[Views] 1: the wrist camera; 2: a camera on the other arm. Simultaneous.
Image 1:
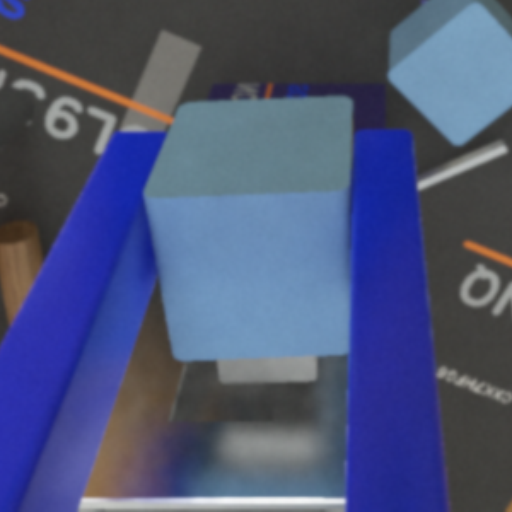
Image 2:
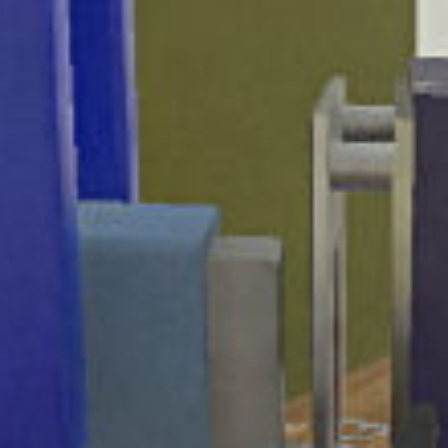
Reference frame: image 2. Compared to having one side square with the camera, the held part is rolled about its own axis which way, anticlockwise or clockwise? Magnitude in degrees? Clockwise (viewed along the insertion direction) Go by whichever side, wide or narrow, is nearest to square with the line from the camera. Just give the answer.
Clockwise, 13 degrees

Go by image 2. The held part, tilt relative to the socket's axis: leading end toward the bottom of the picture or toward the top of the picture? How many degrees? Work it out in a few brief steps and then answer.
Leading end at x=281, y=353
20 mm back along its center line: x=117, y=352
If it were straight, that would be at x=118, y=350
The difference has a component of 1.9 px toward the bottom of the picture
At about 8.14 px/mm, that's 1.9 / 8.14 = 0.2 mm
Its back end leans asin(0.2 / 20) = 1° that way, so its leading end points toward the top of the picture
=> Up, 1 degree

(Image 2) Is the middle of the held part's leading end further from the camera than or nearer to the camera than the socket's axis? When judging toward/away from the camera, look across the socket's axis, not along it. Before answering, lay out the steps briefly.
Image 2: leading end at x=281, y=353, socket at x=321, y=352
Image 1: leading end at x=275, y=334, socket at x=232, y=365
Let g be the gap along the axis, d the offset away from image 2's camera, and s the offset downward in image 2
s ≈ 0.2 mm
In image 2 it looks 4.9 mm out along the axis: 1.0 g - 0.04 d = 4.9
In image 1 it looks 8.2 mm across the axis (right is positive): 1.0 d - 0.06 s = 8.2
Solving: g = 5.2 mm, d = 8.2 mm
=> Further

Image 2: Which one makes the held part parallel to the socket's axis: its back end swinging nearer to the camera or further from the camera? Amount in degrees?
Further, 2 degrees
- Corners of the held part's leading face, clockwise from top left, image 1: x=241, y=293, x=321, y=290, x=314, y=380, x=223, y=384
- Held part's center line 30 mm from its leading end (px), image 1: x=261, y=191
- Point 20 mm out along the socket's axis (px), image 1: x=225, y=273
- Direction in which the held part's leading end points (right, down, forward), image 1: [0.04, 0.92, 0.38]
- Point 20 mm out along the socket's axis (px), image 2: x=151, y=349
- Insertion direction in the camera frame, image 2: [1.00, 0.01, 0.09]
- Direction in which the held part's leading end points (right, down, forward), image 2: [0.99, 0.00, 0.13]
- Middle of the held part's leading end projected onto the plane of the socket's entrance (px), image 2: x=324, y=354
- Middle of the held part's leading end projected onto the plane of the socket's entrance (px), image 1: x=276, y=357

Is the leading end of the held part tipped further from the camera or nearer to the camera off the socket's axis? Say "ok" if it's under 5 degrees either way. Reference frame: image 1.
ok

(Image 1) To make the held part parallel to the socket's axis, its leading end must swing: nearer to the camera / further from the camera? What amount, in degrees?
0 degrees

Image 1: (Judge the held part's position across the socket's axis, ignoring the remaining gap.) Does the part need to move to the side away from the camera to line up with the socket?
No

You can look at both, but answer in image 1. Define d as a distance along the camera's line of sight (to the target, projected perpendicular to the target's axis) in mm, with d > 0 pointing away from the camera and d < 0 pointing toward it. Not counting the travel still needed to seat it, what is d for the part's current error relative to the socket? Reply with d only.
0.9
